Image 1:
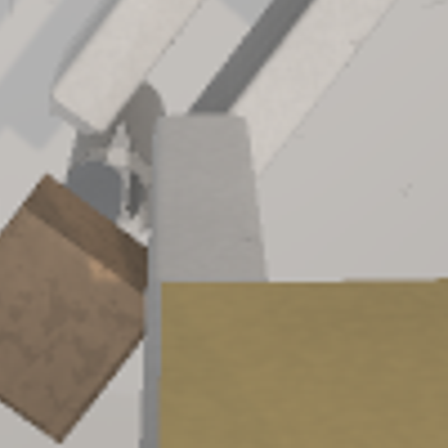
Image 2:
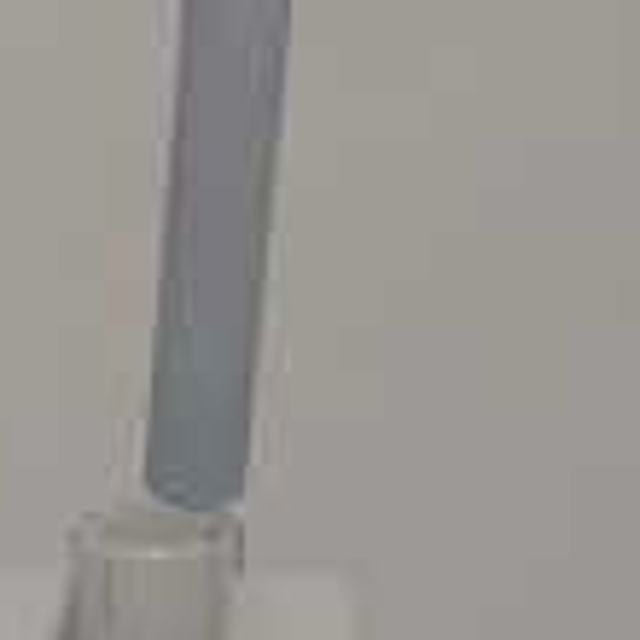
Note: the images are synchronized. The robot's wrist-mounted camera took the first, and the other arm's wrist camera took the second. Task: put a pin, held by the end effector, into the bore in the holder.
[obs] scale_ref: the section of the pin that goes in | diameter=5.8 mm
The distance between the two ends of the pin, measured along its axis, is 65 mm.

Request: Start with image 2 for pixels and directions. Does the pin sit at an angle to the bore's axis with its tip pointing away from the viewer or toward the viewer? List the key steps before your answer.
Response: If it were straight, the pin would be seen about 73° from end-on
It's seen about 65° from end-on
Its tail end leans 73 - 65 = 8° toward the viewer, so its tip points away from the viewer
Answer: Away
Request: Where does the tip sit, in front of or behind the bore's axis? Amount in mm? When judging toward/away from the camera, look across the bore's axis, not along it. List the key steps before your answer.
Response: Image 2: tip at (193, 491), bore at (157, 524)
Image 1: tip at (94, 189), bore at (112, 196)
Let g be the gap along the axis, d the offset away from image 2's camera, and s the offset to the right in image 2
s ≈ 2.1 mm
In image 2 it looks 1.9 mm out along the axis: 0.95 g + 0.3 d = 1.9
In image 1 it looks -0.5 mm out along the axis: 0.3 g + 0.86 d - 0.41 s = -0.5
Solving: g = 2.1 mm, d = -0.3 mm
Answer: 0.3 mm in front
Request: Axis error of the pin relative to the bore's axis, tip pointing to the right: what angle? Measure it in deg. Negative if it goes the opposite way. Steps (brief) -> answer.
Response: Tip at (193, 491)
20 mm back along its center line: (223, 152)
If it were straight, that would be at (190, 141)
The difference has a component of 32.1 px to the right
At about 18.37 px/mm, that's 32.1 / 18.37 = 1.7 mm
Its tail end leans asin(1.7 / 20) = 5° that way, so its tip points to the left
Answer: -5
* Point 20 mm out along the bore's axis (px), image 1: (103, 263)
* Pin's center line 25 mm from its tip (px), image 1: (80, 227)
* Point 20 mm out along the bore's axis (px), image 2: (152, 178)
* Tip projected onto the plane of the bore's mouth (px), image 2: (194, 525)
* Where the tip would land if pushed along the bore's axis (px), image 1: (95, 183)
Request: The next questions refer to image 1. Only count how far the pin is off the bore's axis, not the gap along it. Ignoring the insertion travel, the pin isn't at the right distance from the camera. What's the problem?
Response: It's too close to the camera.
